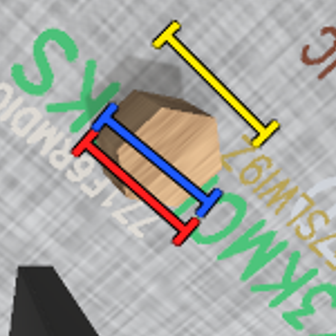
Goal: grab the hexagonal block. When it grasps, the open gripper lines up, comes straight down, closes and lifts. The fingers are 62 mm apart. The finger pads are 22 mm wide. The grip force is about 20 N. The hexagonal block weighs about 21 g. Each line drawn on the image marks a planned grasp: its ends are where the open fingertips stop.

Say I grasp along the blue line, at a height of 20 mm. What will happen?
It's held firmly, and lifts cleanly.
